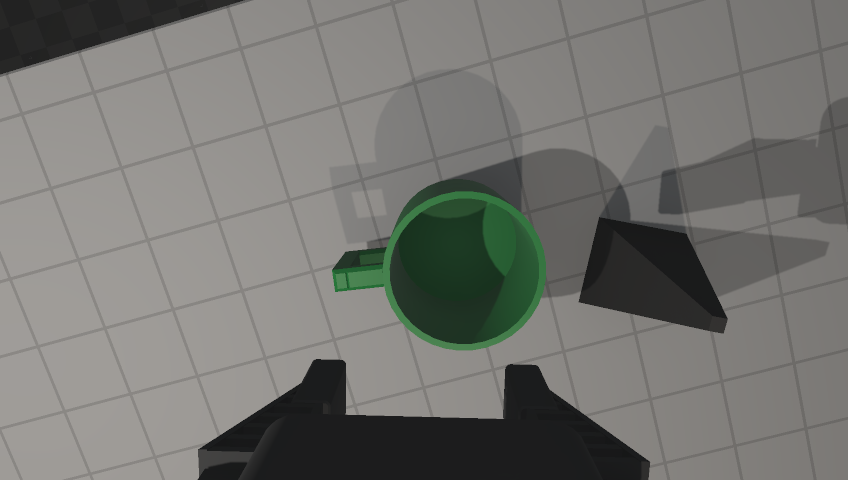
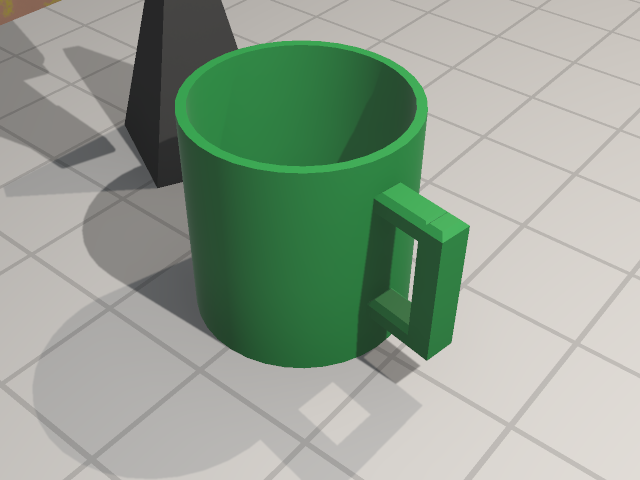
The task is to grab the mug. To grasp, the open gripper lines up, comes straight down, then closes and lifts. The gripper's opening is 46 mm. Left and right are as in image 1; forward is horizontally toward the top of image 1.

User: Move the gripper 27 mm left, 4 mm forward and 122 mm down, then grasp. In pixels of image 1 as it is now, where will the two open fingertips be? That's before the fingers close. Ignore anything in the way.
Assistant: (326, 277) and (419, 279)

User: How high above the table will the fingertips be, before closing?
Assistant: 87 mm

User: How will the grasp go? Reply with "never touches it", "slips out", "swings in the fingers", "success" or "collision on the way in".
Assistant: never touches it

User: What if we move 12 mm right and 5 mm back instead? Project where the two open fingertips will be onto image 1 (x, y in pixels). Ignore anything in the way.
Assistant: (388, 403) and (545, 407)

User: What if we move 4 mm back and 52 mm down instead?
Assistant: (365, 340) and (487, 343)

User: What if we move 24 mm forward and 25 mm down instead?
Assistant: (355, 287) and (496, 290)

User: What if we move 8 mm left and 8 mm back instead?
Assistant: (319, 412) and (475, 416)

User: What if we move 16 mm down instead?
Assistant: (353, 367) and (497, 370)

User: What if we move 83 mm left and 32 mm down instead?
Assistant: (121, 347) and (253, 351)

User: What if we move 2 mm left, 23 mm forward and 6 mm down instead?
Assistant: (341, 305) and (497, 309)
